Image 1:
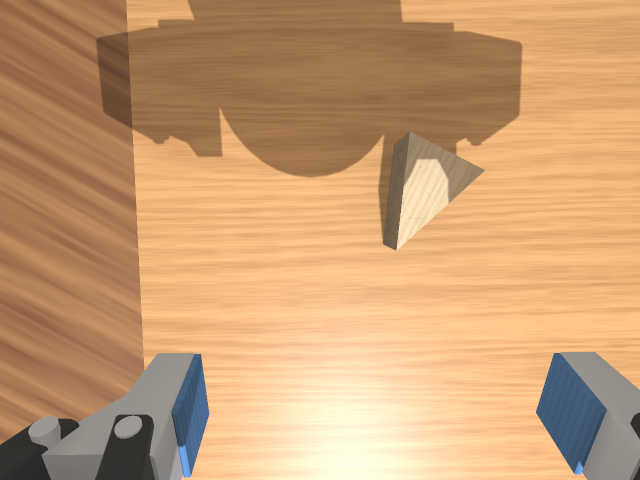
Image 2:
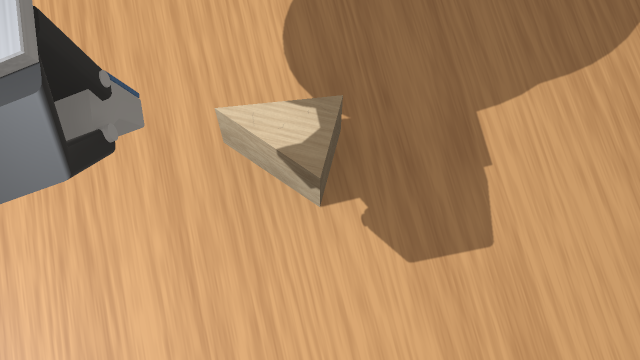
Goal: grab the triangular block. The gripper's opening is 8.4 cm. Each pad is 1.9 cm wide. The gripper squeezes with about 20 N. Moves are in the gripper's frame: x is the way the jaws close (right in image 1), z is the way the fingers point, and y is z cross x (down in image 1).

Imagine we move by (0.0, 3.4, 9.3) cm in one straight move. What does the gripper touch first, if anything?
The table
